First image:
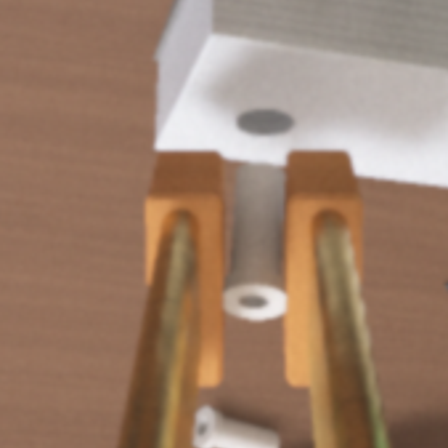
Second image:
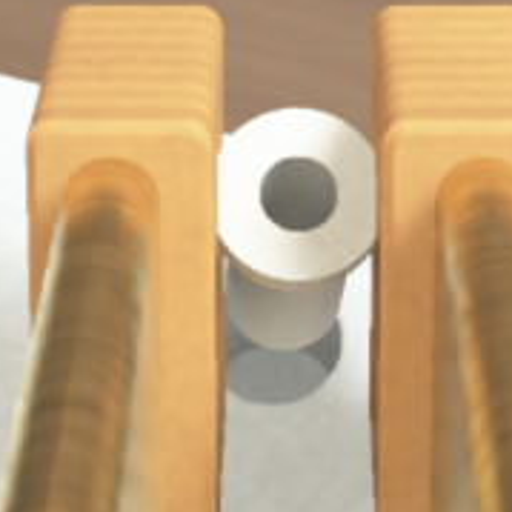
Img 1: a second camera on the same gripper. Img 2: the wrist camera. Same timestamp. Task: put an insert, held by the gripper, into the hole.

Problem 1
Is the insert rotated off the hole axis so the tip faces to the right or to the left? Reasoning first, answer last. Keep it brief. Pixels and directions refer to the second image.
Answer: Tip at [283, 292]
10 mm back along its center line: [291, 239]
If it were straight, that would be at [282, 214]
The difference has a component of 8.3 px to the right
At about 20.55 px/mm, that's 8.3 / 20.55 = 0.4 mm
Its tail end leans asin(0.4 / 10) = 2° that way, so its tip points to the left
Answer: left
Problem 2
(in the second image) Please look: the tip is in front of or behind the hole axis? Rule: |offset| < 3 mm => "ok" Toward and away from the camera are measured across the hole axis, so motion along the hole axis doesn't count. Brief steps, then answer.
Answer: The second image: tip at [283, 292], hole at [273, 338]
The first image: tip at [260, 174], hole at [264, 123]
Let g be the gap along the axis, d the offset away from the second image's camera, and s the offset to the right in the second image
s ≈ 0.6 mm
In the second image it looks 2.3 mm out along the axis: 0.36 g + 0.93 d = 2.3
In the first image it looks 6.3 mm out along the axis: 0.89 g + 0.46 d = 6.3
Solving: g = 7.3 mm, d = -0.3 mm
Answer: ok
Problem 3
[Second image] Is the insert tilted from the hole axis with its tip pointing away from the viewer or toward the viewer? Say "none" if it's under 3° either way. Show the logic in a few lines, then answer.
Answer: If it were straight, the insert would be seen about 22° from end-on
It's seen about 15° from end-on
Its tail end leans 22 - 15 = 7° toward the viewer, so its tip points away from the viewer
Answer: away
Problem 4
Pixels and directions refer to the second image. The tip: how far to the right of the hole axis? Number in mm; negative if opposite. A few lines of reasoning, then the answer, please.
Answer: Tip at [283, 292], hole at [273, 338]
Gap along the axis ≈ 7.3 mm
Pushed straight in, it lands at [284, 344]
Its miss has a component of 10.7 px to the right
Scale that way ≈ 18.45 px/mm
Offset = 10.7 / 18.45 = 0.6 mm
Answer: 0.6
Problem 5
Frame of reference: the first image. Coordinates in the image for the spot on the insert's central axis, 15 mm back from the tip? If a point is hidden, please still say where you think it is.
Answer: [255, 282]
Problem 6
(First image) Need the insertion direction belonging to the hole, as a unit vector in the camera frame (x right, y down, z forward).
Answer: [0.00, -0.87, 0.49]
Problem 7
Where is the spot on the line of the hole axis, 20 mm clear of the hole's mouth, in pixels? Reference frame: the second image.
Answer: [270, 184]
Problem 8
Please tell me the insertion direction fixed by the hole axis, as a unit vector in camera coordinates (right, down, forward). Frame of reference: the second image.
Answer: [0.00, 0.49, 0.87]
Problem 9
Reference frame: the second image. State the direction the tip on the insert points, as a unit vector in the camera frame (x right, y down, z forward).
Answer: [-0.04, 0.38, 0.92]
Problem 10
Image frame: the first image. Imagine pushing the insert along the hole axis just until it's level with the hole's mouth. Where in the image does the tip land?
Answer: [260, 122]
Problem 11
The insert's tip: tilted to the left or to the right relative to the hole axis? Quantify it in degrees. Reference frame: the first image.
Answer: right, 2°
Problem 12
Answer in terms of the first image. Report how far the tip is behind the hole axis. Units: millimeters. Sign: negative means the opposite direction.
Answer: -0.4
